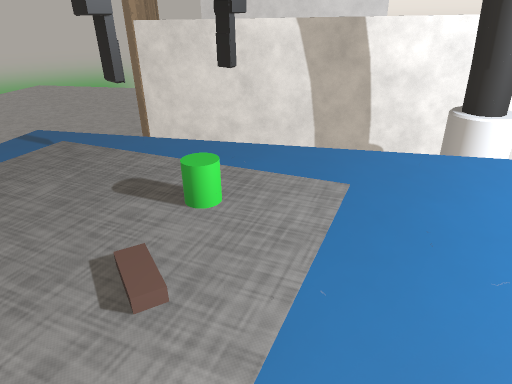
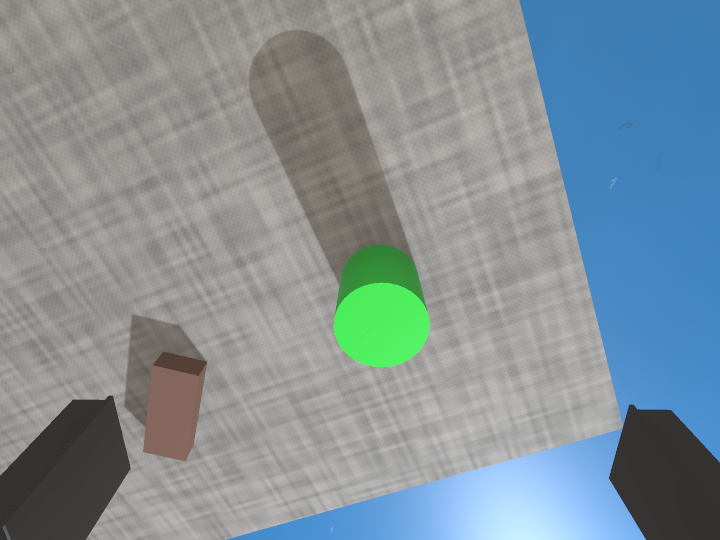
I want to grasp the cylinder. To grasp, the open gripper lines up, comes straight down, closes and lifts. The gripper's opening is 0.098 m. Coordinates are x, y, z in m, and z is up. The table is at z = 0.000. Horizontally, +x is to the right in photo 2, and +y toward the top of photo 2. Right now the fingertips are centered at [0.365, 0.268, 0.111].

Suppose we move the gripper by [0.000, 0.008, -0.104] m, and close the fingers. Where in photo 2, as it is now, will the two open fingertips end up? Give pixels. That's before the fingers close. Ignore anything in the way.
[250, 236] and [492, 239]

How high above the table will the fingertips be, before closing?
0.007 m

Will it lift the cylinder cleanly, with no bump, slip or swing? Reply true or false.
false

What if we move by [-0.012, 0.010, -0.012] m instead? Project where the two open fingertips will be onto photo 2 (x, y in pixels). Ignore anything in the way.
[86, 357] and [542, 365]
